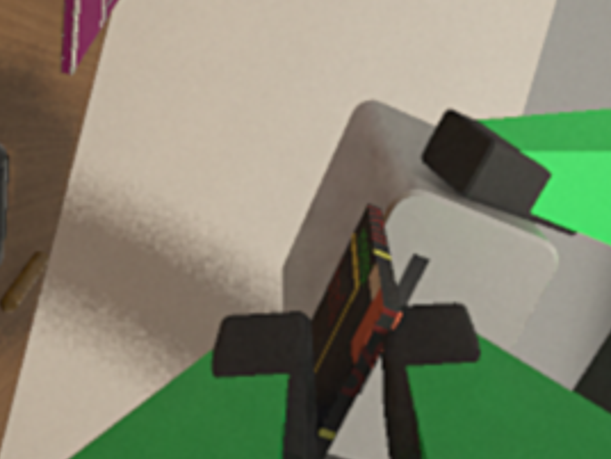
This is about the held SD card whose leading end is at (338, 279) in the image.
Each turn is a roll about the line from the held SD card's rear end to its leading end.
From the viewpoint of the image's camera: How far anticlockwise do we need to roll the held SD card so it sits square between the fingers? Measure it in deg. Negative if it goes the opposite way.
27
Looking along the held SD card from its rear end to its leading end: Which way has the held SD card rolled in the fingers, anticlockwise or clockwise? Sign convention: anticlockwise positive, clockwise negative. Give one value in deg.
-27
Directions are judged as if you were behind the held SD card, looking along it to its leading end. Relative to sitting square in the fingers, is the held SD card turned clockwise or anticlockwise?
Clockwise
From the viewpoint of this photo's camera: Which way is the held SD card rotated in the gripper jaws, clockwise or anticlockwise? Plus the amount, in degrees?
27° clockwise
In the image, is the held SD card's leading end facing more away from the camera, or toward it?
Away
